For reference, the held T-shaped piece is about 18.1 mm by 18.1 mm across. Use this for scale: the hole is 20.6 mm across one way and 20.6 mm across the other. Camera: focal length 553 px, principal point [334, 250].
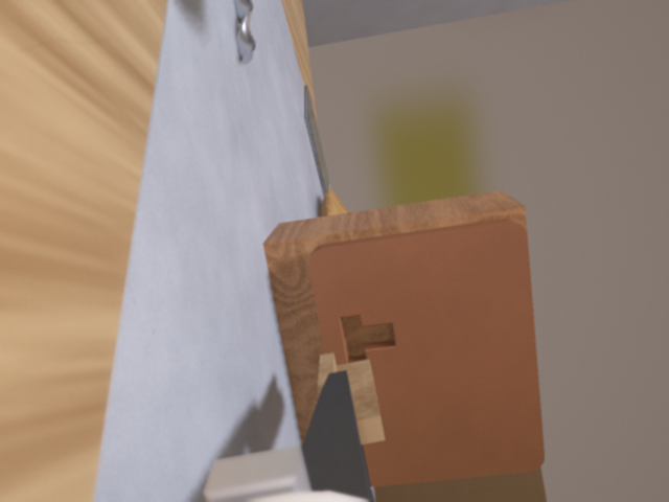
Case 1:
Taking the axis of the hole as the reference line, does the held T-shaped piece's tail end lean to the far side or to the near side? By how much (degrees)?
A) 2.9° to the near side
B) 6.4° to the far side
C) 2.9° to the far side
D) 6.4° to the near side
D
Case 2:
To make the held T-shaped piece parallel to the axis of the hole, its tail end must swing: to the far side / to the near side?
far side
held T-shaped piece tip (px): [348, 373]
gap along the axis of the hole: 21 mm
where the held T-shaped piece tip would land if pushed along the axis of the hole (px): [349, 350]
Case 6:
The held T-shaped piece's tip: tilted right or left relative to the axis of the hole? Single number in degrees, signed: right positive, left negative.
-3.4
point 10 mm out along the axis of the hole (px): [368, 348]
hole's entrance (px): [368, 338]
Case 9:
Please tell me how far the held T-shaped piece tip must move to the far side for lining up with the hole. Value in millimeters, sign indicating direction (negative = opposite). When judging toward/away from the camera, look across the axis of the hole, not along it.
-6
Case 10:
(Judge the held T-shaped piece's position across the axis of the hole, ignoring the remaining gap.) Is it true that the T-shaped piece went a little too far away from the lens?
Yes
